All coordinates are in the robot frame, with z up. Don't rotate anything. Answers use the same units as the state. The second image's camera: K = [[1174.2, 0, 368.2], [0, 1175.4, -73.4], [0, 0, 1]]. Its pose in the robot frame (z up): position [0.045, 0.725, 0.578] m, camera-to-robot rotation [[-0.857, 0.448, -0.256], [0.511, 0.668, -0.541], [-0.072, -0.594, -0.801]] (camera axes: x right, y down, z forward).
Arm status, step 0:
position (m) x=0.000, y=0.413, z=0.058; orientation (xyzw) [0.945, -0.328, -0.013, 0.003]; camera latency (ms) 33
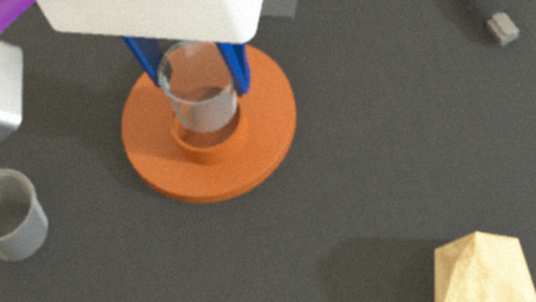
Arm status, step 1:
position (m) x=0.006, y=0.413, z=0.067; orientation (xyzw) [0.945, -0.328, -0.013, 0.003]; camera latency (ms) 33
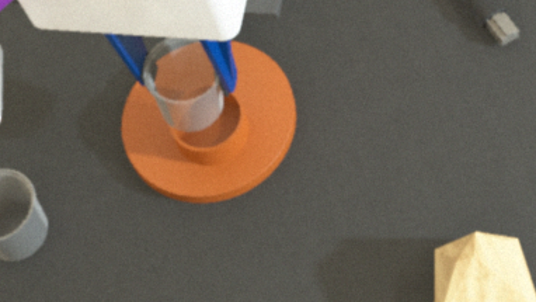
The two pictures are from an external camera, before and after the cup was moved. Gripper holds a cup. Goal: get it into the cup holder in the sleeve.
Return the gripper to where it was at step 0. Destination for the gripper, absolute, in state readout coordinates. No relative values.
x=0.000, y=0.413, z=0.058
